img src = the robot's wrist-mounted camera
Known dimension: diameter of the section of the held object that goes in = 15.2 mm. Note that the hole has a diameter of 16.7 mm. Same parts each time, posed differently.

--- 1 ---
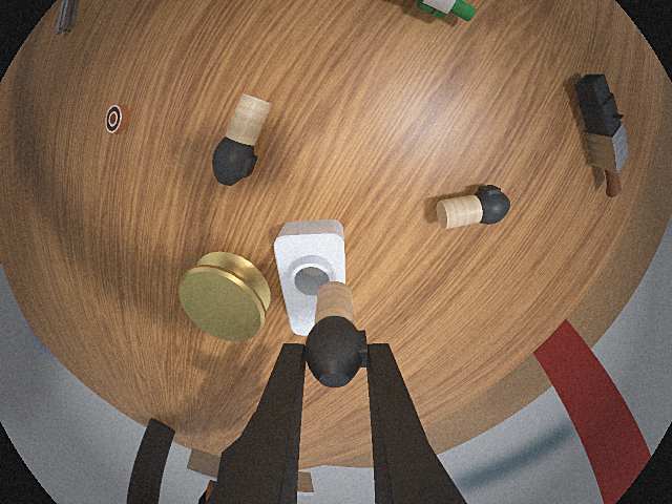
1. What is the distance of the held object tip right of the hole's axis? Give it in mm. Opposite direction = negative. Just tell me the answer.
+10.8

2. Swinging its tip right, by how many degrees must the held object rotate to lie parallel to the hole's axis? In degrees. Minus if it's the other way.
0

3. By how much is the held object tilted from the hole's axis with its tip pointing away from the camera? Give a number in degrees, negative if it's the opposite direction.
0
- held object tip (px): (334, 294)

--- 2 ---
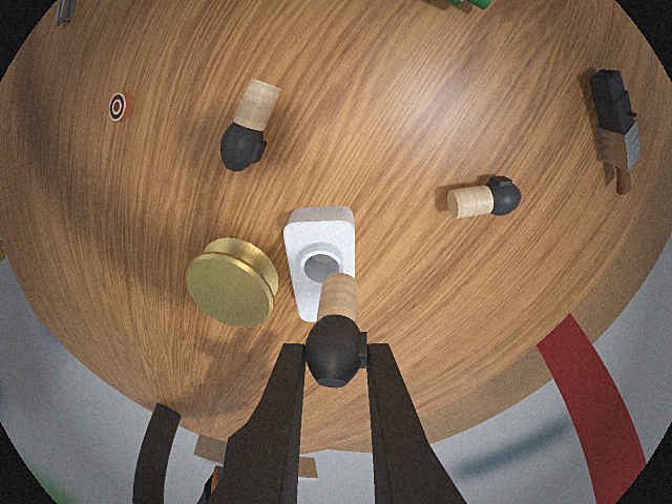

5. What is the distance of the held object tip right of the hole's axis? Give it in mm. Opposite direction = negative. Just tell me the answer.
+8.7

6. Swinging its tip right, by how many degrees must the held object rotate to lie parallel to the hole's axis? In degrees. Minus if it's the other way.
-2

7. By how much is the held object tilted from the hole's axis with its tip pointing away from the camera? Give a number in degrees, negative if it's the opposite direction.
-6
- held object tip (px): (340, 285)

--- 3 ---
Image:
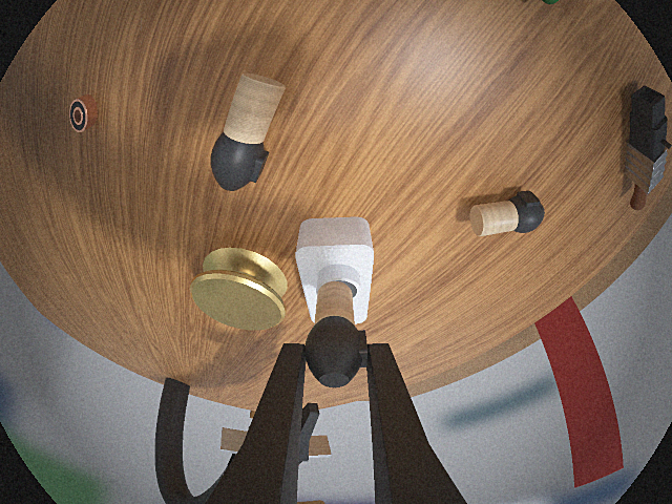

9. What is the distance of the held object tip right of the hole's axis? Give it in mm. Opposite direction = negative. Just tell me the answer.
-1.7

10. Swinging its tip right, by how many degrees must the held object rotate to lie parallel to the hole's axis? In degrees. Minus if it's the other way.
0

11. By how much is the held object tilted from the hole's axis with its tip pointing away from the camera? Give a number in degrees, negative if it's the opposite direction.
+17
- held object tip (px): (334, 294)

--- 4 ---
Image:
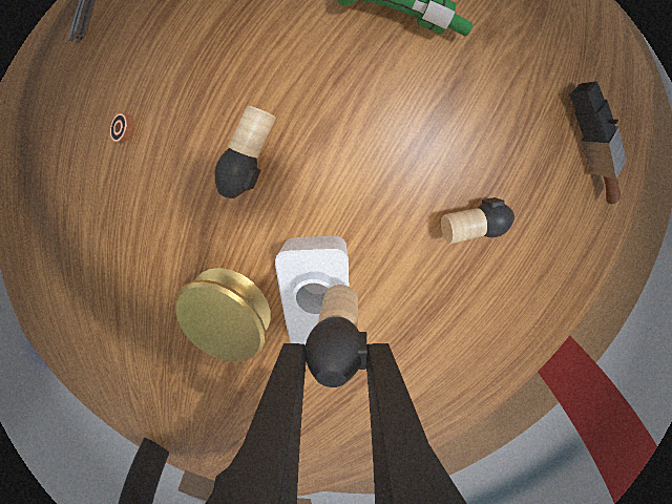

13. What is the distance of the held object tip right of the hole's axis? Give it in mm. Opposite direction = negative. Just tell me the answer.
+11.7

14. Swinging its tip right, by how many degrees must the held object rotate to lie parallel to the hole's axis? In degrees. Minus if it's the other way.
-5

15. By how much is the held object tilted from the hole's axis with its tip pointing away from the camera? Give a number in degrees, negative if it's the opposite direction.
-3
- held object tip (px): (340, 298)

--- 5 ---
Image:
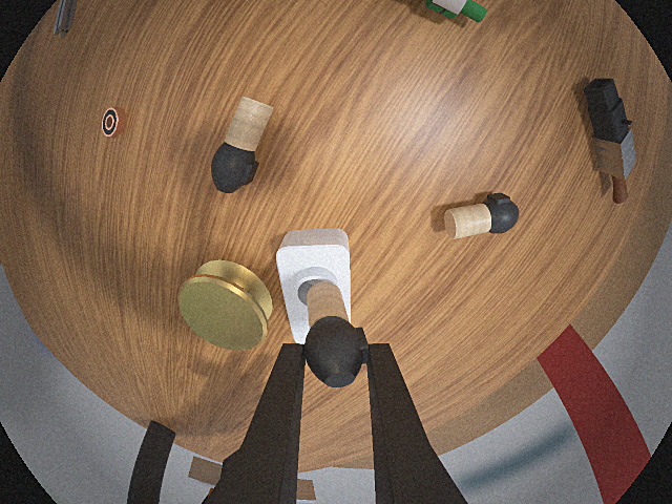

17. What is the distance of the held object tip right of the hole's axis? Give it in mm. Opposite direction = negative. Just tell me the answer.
+3.6

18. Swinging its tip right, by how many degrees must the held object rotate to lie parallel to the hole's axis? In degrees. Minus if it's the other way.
+9

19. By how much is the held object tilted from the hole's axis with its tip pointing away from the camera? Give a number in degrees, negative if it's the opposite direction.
+1
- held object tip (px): (323, 295)

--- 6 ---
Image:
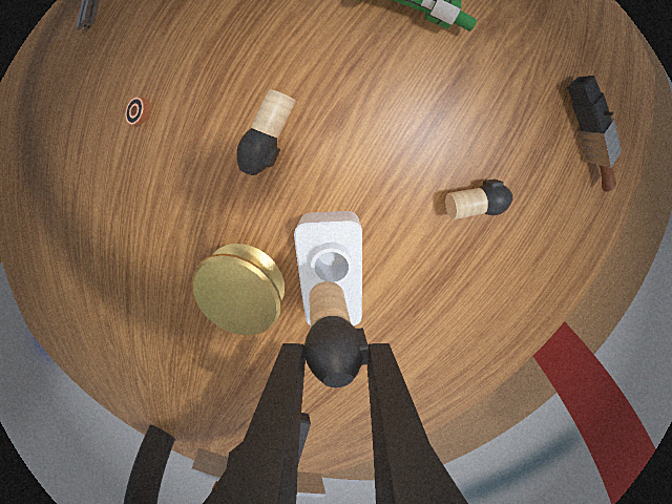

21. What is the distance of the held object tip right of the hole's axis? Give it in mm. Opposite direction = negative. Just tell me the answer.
-1.7

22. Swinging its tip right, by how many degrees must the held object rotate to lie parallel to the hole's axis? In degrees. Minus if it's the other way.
+7

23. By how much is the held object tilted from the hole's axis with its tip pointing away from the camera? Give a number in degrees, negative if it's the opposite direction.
-3
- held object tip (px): (326, 294)

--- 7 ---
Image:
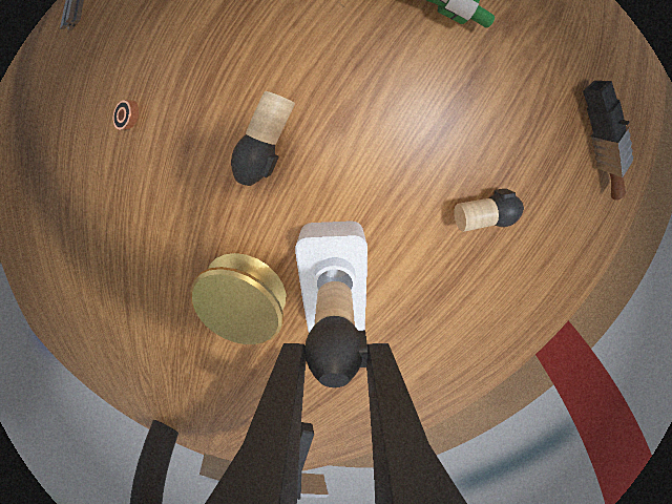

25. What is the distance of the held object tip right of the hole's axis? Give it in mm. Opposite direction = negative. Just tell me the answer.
0.0

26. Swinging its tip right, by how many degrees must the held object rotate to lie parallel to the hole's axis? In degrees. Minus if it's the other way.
0

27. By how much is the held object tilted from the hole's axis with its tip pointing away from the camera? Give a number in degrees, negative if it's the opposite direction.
0
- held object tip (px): (334, 294)

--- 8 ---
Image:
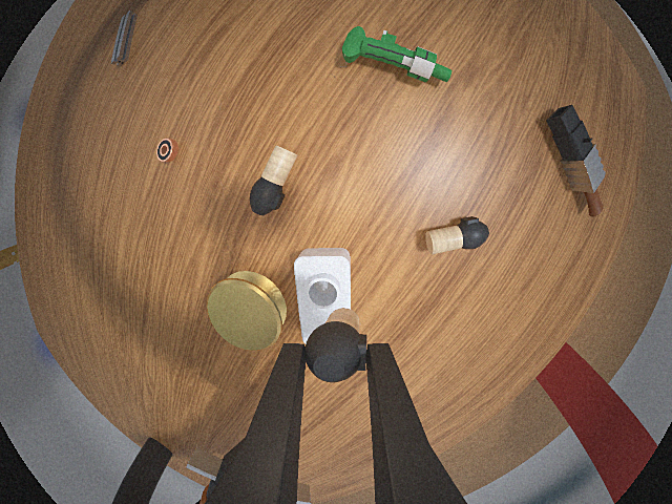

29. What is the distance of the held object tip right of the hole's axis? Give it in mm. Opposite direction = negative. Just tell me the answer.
+13.1

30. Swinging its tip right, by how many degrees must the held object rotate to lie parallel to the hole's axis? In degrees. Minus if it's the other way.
-6

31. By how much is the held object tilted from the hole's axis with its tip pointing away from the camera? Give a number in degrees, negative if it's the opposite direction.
+14
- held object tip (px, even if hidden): (344, 323)
